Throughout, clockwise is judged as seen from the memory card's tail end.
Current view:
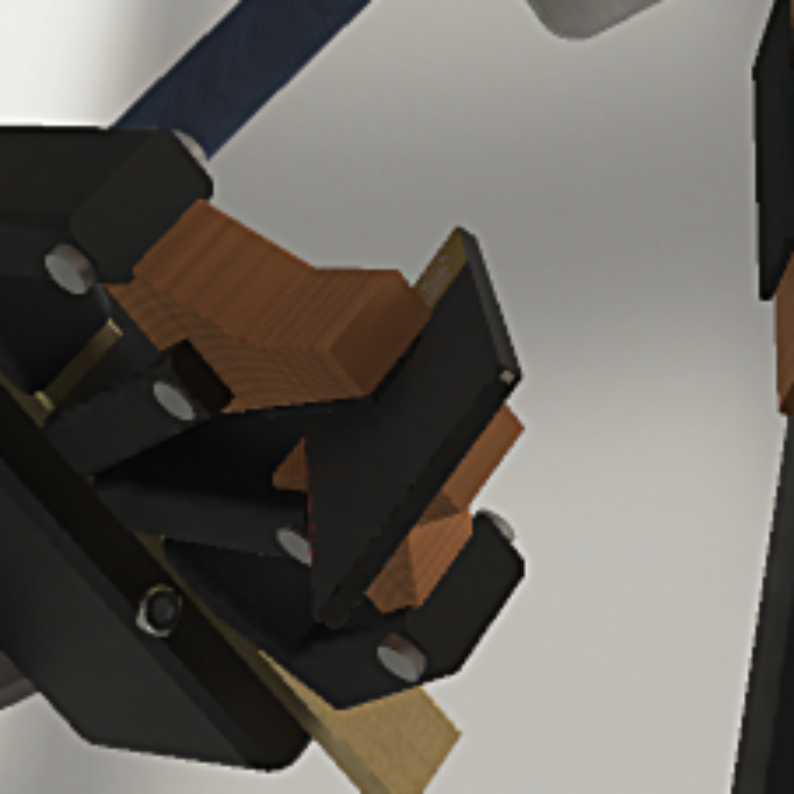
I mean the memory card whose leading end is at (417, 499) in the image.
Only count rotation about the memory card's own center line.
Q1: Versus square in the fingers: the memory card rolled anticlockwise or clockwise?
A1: clockwise
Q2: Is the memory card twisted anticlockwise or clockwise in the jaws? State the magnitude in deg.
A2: clockwise, 18°
